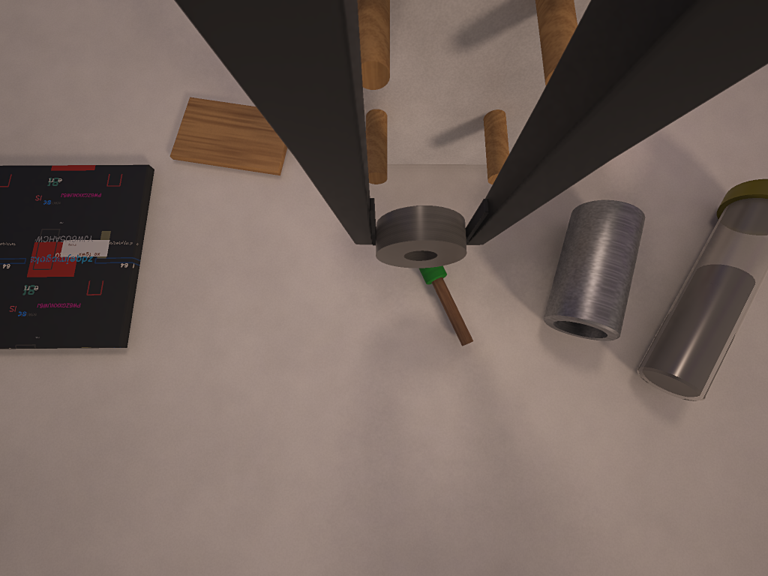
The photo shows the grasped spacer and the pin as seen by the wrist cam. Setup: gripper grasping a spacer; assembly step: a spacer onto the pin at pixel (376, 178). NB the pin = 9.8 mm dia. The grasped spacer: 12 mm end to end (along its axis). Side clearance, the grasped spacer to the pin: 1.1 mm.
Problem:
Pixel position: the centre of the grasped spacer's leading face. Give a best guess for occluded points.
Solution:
(420, 224)
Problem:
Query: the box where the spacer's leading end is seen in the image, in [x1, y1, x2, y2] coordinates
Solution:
[376, 205, 464, 240]
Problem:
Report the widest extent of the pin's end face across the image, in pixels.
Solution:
22 px
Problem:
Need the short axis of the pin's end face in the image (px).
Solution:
12 px
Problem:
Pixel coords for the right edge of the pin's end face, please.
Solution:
(387, 178)
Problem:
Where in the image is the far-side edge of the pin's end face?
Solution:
(376, 184)
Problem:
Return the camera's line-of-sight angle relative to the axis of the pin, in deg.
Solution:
60°
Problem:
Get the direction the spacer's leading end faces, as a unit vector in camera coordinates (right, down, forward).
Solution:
[0.00, -0.98, 0.21]
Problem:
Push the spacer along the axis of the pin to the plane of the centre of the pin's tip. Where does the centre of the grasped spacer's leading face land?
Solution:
(418, 152)
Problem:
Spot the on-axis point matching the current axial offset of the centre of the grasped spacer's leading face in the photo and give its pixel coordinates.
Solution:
(375, 242)
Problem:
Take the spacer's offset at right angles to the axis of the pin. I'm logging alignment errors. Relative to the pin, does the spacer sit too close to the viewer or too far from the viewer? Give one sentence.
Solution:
It sits too close to the viewer.
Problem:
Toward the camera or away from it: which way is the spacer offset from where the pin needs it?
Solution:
Toward
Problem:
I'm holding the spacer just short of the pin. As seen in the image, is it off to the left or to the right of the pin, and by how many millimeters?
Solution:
To the right, 17.3 mm
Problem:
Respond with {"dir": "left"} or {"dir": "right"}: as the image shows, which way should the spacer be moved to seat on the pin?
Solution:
{"dir": "left"}
